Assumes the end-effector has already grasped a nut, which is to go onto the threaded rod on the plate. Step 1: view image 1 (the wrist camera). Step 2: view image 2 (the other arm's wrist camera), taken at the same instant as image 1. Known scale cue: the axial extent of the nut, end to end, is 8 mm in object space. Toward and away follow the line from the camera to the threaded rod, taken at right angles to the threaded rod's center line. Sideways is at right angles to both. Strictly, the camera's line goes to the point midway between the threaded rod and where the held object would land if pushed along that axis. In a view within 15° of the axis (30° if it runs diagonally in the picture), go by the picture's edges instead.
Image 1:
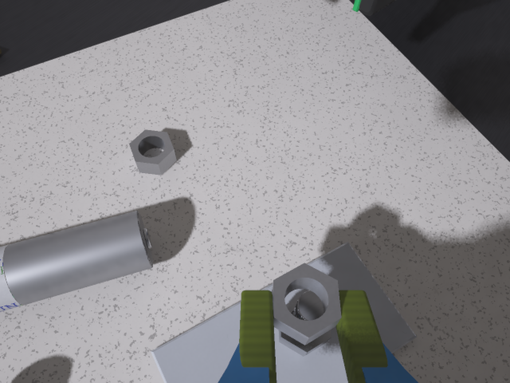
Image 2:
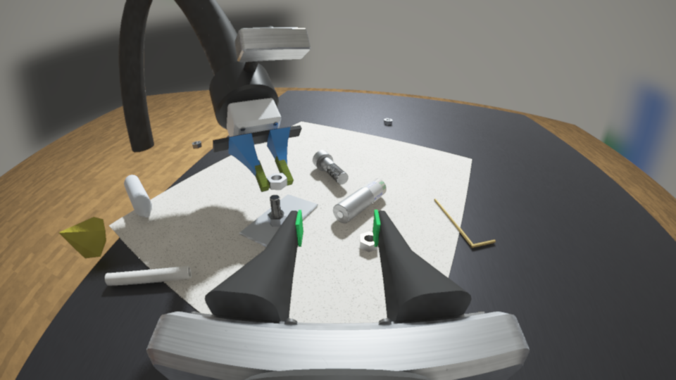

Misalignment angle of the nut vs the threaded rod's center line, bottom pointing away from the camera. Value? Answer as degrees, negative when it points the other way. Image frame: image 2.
1
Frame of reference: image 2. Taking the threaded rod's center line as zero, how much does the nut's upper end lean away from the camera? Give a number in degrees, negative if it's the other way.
-1
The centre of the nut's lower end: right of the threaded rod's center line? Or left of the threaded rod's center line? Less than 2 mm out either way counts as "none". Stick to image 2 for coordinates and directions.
Right
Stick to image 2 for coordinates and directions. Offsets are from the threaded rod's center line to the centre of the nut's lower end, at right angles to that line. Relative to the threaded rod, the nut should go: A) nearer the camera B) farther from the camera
A
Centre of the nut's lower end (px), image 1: (302, 308)
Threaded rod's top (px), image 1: (314, 305)
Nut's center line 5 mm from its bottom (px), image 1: (305, 302)
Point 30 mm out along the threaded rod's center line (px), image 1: (335, 270)
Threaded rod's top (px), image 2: (274, 197)
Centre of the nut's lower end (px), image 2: (277, 185)
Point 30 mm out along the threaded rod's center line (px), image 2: (271, 167)
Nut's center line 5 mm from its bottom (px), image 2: (276, 181)
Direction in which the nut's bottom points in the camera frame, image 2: [-0.06, 0.85, 0.53]
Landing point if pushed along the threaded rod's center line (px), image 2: (277, 194)
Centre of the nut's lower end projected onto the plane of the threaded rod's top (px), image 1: (298, 317)
